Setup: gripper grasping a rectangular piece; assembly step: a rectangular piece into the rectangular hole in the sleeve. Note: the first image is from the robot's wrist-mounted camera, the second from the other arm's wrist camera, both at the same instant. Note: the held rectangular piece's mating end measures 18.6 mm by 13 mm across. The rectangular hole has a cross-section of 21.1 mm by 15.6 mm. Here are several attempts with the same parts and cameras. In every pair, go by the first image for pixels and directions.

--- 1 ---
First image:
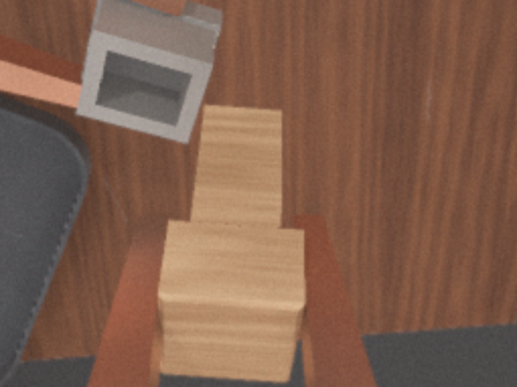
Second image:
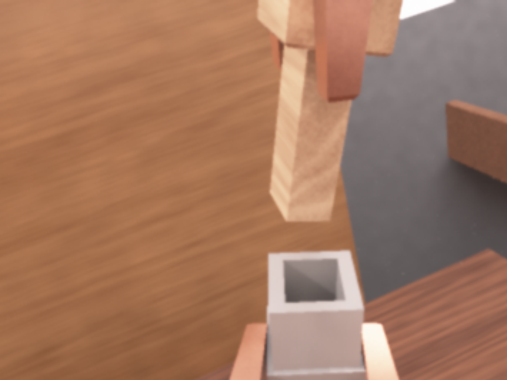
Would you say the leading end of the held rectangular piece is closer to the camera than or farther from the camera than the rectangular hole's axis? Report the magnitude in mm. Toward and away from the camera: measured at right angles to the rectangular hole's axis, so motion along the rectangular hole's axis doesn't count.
farther, 2.9 mm
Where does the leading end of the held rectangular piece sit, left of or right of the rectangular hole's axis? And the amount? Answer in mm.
right, 24.9 mm
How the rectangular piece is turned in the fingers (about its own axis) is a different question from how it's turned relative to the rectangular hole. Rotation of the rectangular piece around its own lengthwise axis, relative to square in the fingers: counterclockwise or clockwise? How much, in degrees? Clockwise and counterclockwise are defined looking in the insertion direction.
clockwise, 3.4°
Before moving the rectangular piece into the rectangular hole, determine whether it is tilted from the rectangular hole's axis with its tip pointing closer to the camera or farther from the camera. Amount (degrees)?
closer, 8.0°
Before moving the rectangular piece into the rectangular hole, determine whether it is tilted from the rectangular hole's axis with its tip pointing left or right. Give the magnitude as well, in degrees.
right, 2.3°
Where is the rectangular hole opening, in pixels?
(143, 89)
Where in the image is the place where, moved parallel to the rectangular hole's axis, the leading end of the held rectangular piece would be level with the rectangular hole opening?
(241, 108)
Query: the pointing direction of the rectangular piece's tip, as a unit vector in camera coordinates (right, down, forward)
[0.04, -0.75, 0.66]

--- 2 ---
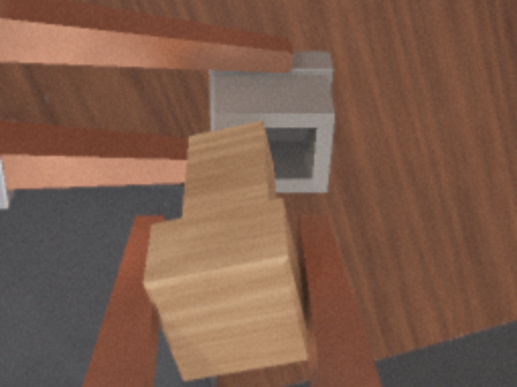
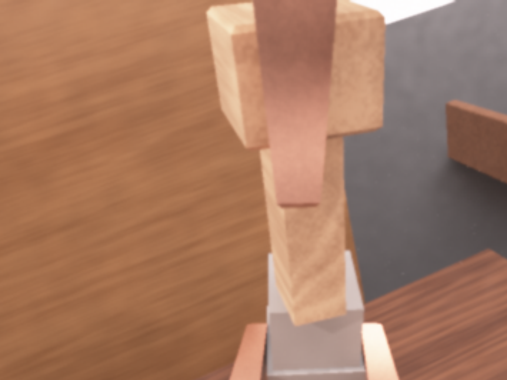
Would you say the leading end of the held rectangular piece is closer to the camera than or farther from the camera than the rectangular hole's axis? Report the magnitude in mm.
closer, 2.0 mm
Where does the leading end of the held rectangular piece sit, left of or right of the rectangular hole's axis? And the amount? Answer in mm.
left, 10.2 mm
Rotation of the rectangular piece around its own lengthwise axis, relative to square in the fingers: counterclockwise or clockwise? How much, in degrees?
counterclockwise, 13.5°
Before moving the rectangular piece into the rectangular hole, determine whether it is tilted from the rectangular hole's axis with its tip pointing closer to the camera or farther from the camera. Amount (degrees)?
farther, 3.0°
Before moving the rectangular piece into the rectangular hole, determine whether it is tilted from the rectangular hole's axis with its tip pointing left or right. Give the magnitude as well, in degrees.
left, 0.1°
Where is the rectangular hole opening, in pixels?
(272, 154)
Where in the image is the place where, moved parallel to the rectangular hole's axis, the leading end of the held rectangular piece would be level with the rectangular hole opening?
(232, 149)
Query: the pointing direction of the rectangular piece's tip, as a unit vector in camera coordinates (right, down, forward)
[-0.02, -0.61, 0.79]

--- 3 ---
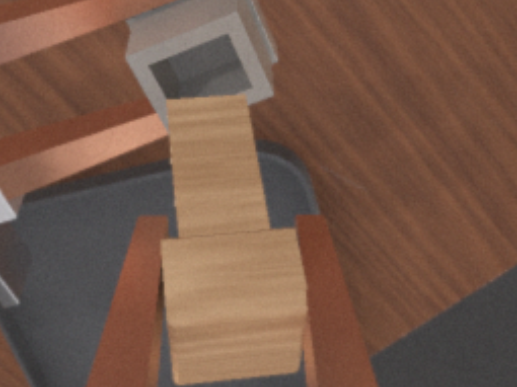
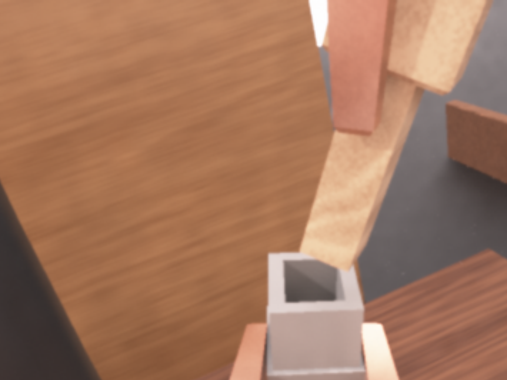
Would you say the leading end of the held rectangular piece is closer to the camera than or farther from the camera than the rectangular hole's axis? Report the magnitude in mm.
farther, 5.3 mm
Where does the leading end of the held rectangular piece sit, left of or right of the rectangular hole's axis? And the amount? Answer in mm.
right, 1.8 mm
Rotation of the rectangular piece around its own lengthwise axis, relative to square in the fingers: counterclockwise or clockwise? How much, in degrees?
clockwise, 0.8°
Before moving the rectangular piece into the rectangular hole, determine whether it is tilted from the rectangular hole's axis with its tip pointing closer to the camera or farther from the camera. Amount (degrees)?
closer, 13.9°
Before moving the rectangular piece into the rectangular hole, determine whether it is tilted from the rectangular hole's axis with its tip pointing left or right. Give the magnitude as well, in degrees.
left, 7.6°
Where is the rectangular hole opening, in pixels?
(201, 76)
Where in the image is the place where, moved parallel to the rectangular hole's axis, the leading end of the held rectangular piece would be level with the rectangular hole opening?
(207, 96)
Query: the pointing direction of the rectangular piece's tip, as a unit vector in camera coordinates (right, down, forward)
[-0.13, -0.81, 0.57]
